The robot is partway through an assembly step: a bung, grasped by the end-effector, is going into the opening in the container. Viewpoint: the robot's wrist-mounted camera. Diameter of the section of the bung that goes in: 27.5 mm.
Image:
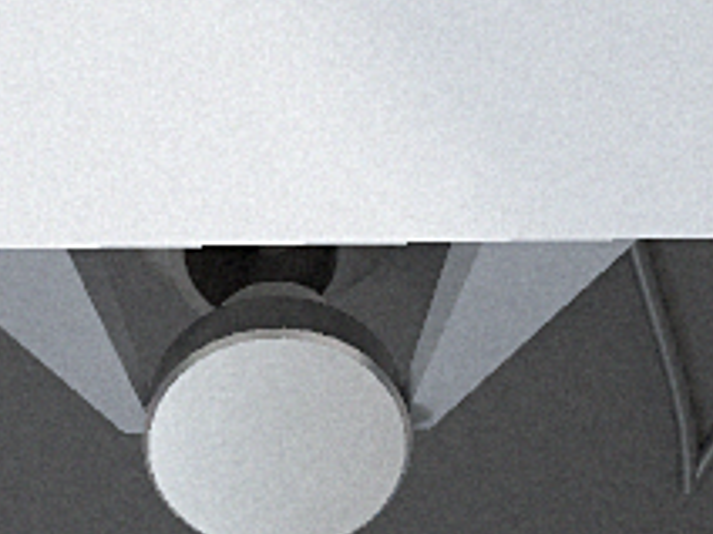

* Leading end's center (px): [275, 342]
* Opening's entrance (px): [261, 253]
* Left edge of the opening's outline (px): [183, 253]
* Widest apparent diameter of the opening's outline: 155 px
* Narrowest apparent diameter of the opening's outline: 142 px
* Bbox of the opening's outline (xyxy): [183, 179, 337, 322]
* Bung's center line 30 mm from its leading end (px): [277, 440]
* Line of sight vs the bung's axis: 28.1°
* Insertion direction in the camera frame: [0.00, -0.51, 0.86]
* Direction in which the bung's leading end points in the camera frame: [0.00, -0.51, 0.86]
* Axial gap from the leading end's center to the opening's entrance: 24.3 mm
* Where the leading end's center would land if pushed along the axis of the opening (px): [274, 281]
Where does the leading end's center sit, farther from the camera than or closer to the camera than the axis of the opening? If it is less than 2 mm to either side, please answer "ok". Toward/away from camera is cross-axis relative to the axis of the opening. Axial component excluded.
Farther
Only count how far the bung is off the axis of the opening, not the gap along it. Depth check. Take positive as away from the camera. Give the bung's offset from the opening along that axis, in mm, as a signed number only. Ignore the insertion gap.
+5.6
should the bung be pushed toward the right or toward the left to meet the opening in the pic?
toward the left
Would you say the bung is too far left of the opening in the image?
No
